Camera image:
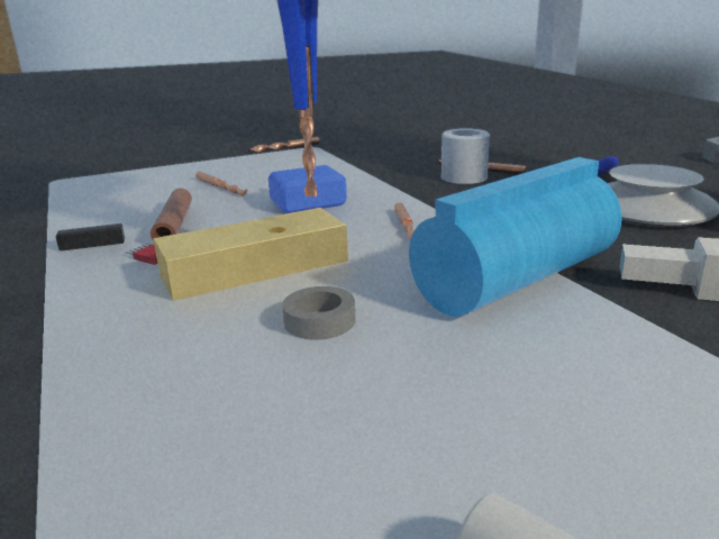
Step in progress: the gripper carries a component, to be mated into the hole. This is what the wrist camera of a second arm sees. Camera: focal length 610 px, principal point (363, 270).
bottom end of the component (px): (311, 195)
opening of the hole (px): (277, 230)
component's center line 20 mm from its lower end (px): (308, 151)
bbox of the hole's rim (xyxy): [268, 227, 286, 233]
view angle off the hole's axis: 70 degrees
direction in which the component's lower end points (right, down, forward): [0.03, 0.91, 0.41]
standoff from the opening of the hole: 16 mm
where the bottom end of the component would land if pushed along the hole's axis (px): (313, 228)
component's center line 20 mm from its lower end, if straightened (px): (308, 151)
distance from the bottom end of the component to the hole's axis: 17 mm
